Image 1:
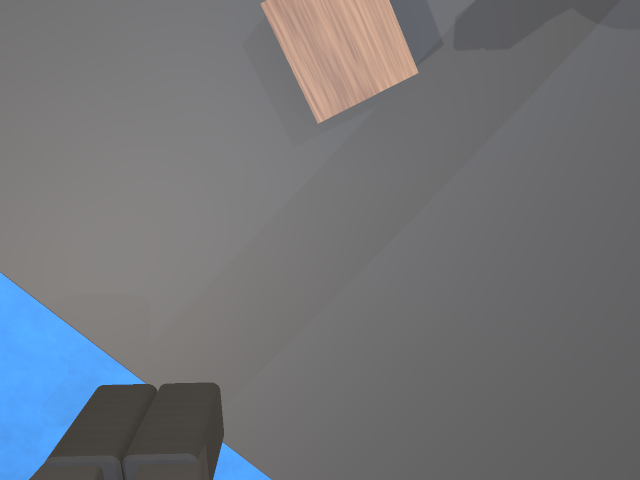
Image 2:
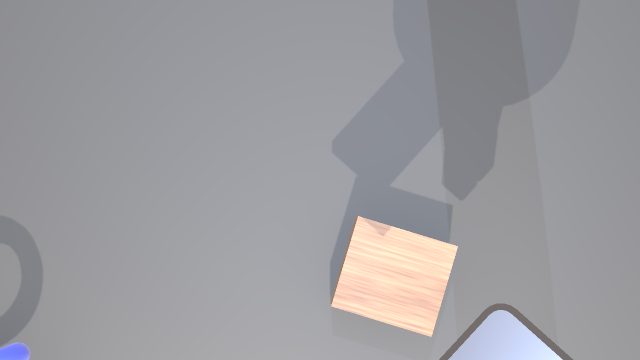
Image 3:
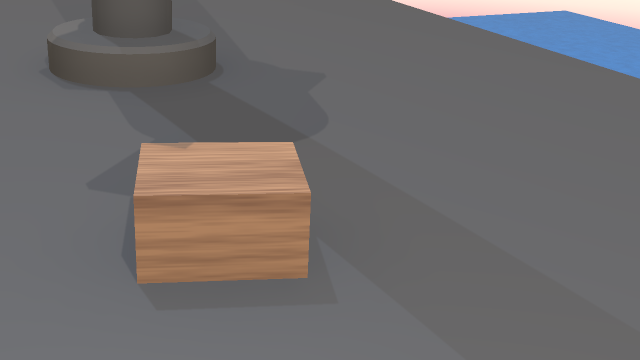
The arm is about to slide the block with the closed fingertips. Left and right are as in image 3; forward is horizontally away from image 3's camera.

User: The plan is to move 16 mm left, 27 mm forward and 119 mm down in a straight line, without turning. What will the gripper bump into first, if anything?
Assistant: Nothing
